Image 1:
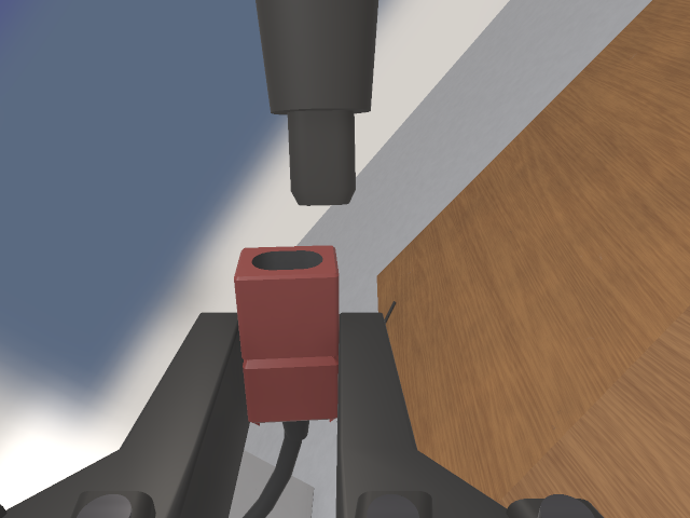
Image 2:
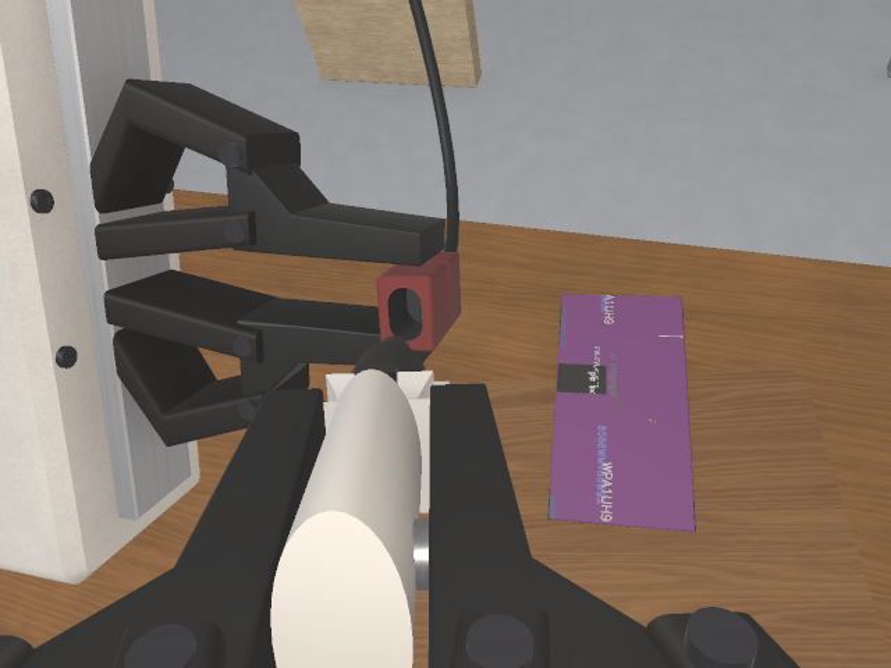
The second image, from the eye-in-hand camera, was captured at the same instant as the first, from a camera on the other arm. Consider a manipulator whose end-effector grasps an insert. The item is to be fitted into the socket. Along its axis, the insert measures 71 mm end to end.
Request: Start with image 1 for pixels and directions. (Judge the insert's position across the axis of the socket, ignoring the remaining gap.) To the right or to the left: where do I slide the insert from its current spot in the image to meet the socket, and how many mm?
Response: To the left, 5.5 mm
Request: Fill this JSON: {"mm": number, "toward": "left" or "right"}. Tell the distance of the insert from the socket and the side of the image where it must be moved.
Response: {"mm": 5.5, "toward": "left"}
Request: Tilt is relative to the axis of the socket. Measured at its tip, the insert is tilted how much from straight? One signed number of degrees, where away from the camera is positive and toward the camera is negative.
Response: -14°
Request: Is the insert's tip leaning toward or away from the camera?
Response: It's leaning toward the camera.
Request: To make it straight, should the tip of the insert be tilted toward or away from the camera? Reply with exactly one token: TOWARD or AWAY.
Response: AWAY
